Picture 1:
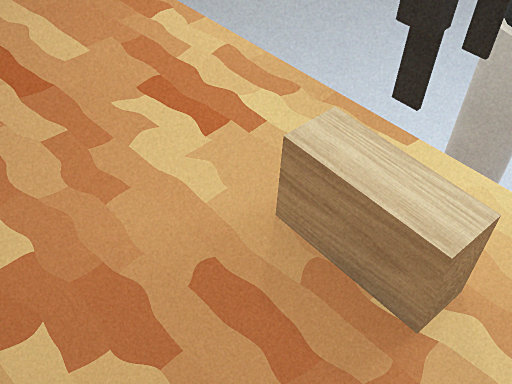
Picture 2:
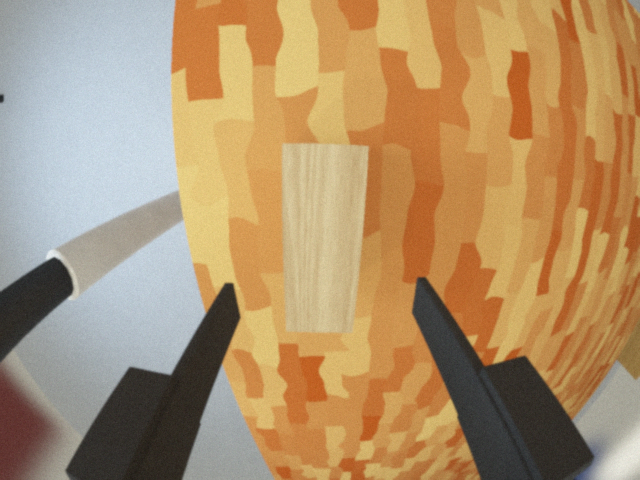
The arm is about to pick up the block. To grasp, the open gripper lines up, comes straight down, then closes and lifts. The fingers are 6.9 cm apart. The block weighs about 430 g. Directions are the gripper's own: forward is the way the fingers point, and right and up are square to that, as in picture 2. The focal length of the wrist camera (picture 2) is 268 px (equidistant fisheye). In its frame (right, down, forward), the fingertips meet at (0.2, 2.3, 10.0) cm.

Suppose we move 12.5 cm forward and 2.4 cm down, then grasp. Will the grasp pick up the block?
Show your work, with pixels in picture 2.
Open fingertips: (282, 242) and (364, 240)
Their height above the table: 5.2 cm
Way in: clear.
The fingers overlap it by 3.6 cm from their tips.
Width at the pads: 5.6 cm
Once gripped, the pads press on it head-on.
Weight: about 430 g
Center of mass: (321, 231), 0.6 cm horizontally from the middle of where it's gripped
The pads can hold that.
Answer: Yes

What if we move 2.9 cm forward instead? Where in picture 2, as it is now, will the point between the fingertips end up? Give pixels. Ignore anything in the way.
(324, 266)

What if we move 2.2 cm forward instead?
(325, 272)

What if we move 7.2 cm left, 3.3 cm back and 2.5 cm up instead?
(91, 281)

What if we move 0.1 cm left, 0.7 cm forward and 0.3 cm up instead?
(323, 284)

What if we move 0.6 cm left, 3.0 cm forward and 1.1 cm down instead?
(313, 286)

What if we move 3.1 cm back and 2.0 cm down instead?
(328, 399)

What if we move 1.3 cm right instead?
(361, 298)

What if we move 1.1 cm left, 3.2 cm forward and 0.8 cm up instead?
(301, 248)
